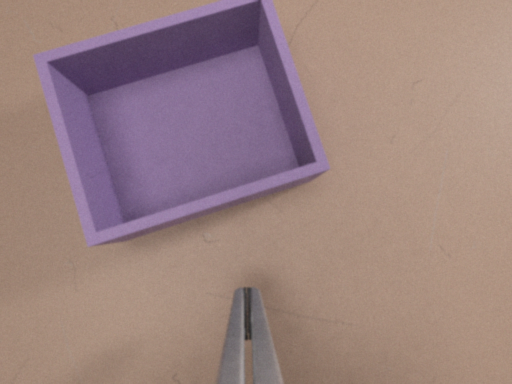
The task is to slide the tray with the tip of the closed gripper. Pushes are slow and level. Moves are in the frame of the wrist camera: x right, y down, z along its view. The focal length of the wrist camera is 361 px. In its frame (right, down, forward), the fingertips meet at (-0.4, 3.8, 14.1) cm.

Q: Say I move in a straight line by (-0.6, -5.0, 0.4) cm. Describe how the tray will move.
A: It slides, and turns counterclockwise by about 10° (seen from above).

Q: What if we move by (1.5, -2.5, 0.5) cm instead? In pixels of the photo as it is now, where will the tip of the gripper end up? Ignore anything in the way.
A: (284, 223)

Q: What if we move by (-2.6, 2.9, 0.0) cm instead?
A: (180, 363)

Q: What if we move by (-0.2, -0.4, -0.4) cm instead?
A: (241, 281)

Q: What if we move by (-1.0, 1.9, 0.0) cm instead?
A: (222, 337)

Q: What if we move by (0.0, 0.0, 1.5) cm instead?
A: (247, 280)
